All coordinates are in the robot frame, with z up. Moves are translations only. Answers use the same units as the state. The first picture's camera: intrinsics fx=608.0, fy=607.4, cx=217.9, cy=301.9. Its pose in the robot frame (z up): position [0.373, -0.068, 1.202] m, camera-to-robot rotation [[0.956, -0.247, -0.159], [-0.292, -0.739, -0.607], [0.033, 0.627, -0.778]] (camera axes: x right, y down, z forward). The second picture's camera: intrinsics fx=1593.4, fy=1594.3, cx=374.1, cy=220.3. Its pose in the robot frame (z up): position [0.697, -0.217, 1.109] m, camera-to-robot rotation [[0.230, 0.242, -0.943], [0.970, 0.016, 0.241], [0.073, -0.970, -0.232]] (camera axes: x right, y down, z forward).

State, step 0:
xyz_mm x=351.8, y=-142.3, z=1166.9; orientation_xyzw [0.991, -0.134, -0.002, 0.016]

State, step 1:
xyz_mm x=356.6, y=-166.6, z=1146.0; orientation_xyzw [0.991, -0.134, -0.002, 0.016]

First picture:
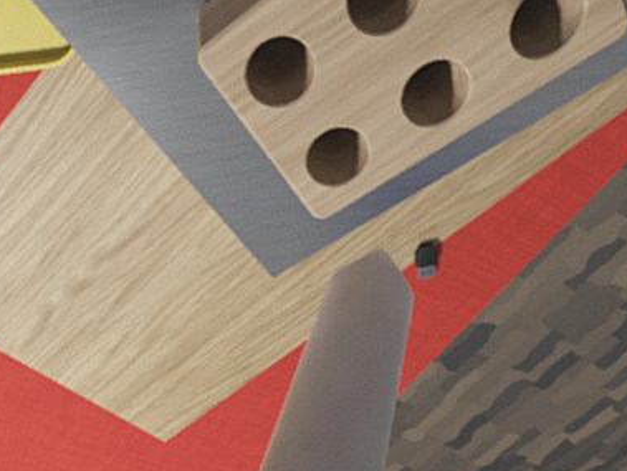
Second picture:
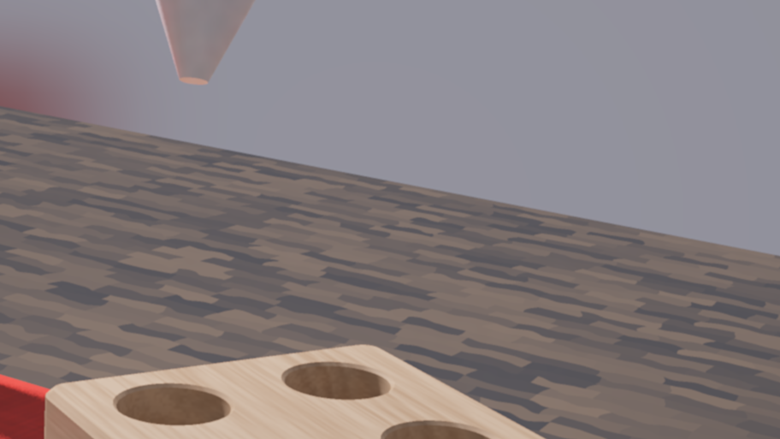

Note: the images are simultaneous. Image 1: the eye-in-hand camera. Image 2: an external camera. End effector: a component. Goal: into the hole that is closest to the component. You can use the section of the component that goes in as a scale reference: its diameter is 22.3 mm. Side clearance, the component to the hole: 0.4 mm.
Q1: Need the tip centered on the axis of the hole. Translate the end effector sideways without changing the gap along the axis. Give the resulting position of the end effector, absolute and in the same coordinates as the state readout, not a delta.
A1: x=356.8, y=-167.5, z=1146.0
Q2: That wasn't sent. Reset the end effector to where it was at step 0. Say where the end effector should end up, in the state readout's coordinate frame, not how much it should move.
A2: x=351.8, y=-142.3, z=1166.9
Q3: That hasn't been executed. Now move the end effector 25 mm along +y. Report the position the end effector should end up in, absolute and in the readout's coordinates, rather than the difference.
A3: x=356.6, y=-141.6, z=1146.0
